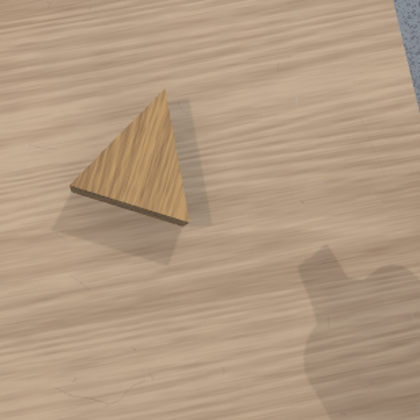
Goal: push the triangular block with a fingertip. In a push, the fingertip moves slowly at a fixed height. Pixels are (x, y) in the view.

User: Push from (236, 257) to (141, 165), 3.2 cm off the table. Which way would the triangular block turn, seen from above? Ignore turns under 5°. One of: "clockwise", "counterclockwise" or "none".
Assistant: clockwise
